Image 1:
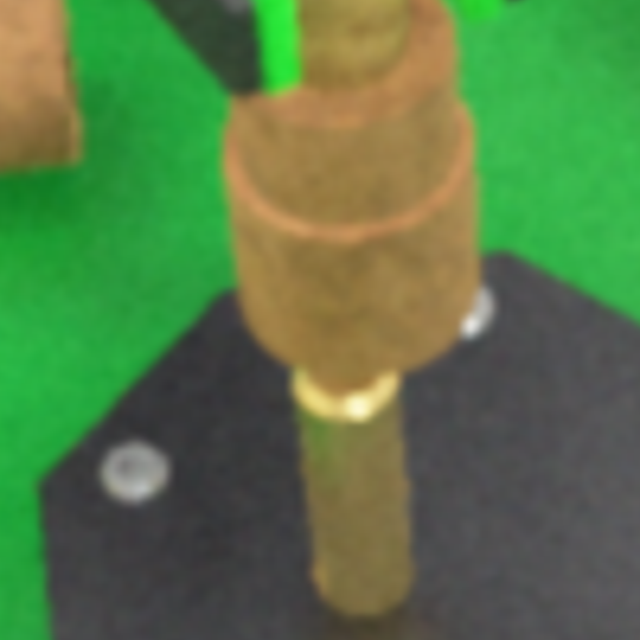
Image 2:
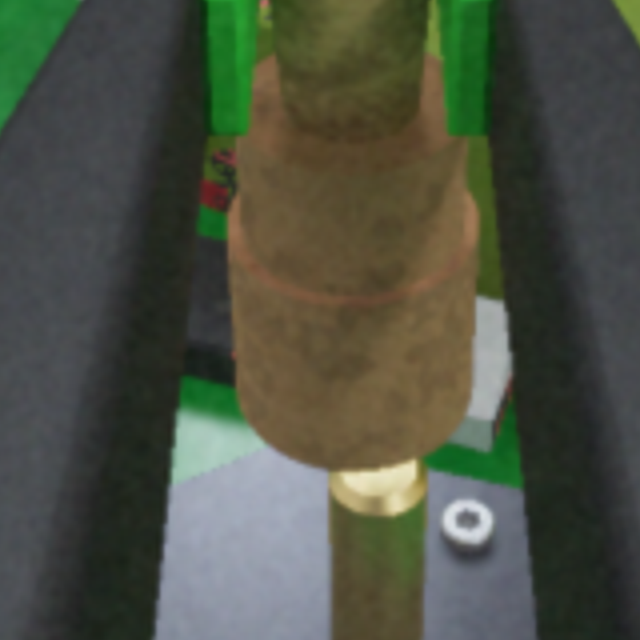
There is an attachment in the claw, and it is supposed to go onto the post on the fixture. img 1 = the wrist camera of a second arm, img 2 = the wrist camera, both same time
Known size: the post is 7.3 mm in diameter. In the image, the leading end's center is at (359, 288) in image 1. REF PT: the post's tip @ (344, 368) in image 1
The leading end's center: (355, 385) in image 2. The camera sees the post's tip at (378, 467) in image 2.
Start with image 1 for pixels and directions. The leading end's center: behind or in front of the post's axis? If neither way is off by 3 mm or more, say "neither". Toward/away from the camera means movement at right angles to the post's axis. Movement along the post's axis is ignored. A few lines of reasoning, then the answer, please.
Image 1: leading end at (359, 288), post at (344, 368)
Image 2: leading end at (355, 385), post at (378, 467)
Let g be the gap along the axis, d the offset away from image 1's camera, and s the offset to the right in image 1
s ≈ 1.6 mm
In image 1 it looks 5.4 mm out along the axis: 0.6 g + 0.8 d = 5.4
In image 2 it looks 5.5 mm out along the axis: 0.69 g - 0.69 d + 0.21 s = 5.5
Solving: g = 8.1 mm, d = 0.6 mm
Final answer: neither
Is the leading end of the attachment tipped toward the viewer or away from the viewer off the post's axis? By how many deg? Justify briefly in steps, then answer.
If it were straight, the attachment would be seen about 38° from end-on
It's seen about 40° from end-on
Its upper end leans 40 - 38 = 2° away from the viewer, so its leading end points toward the viewer
Final answer: Toward, 2°
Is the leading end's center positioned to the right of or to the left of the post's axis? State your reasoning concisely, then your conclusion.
Leading end at (359, 288), post at (344, 368)
Gap along the axis ≈ 8.2 mm
Pushed straight on, it lands at (366, 358)
Its miss has a component of 23.0 px to the right
Scale that way ≈ 14.08 px/mm
Offset = 23.0 / 14.08 = 1.6 mm
Final answer: Right
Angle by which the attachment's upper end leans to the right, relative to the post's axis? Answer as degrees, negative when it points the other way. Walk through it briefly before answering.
Leading end at (359, 288)
20 mm back along its center line: (343, 91)
If it were straight, that would be at (342, 97)
The difference has a component of 2.1 px to the right
At about 15.51 px/mm, that's 2.1 / 15.51 = 0.1 mm
Its upper end leans asin(0.1 / 20) = 0° that way
Final answer: 0
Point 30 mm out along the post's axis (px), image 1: (315, 89)
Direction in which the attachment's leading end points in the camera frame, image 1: [0.06, 0.61, 0.79]
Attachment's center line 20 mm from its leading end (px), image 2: (352, 159)
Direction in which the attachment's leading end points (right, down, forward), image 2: [0.01, 0.85, 0.52]
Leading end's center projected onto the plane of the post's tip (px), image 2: (354, 468)
